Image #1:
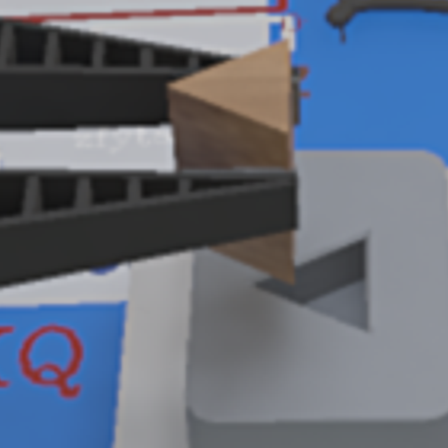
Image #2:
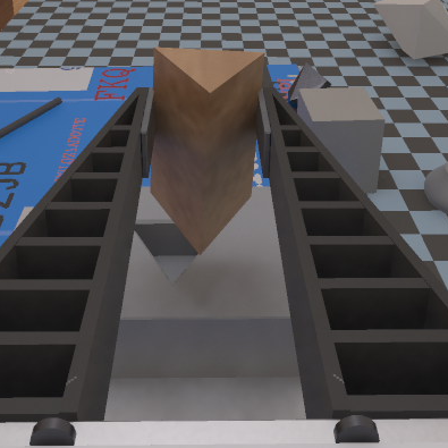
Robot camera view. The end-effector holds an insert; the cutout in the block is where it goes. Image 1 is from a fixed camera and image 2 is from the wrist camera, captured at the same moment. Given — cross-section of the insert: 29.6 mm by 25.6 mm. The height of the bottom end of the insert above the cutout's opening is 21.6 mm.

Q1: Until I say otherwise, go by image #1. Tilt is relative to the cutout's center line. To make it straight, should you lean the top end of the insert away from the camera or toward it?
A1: away
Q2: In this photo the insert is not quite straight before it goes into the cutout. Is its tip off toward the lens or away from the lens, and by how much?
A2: Away from the lens, 3°
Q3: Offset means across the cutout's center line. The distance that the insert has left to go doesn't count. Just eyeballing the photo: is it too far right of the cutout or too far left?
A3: It's too far left.
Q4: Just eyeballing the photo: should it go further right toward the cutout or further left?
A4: It should go further right.
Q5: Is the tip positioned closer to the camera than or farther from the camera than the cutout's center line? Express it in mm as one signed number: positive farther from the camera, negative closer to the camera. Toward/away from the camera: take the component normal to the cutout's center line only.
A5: -7.4
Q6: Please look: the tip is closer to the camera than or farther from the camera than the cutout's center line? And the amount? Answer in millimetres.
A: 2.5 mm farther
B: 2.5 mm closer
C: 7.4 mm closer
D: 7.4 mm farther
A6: C
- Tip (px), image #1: [257, 236]
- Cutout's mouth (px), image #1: [327, 280]
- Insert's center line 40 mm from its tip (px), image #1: [249, 104]
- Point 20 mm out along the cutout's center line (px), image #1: [326, 216]
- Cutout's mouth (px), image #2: [175, 239]
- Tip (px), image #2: [200, 212]
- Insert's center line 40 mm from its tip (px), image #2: [208, 83]
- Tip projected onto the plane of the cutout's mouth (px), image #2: [200, 274]
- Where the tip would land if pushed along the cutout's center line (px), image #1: [260, 306]
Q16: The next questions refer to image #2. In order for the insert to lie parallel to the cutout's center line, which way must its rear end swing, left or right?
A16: Left
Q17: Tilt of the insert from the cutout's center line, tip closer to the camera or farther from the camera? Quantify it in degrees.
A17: 0°
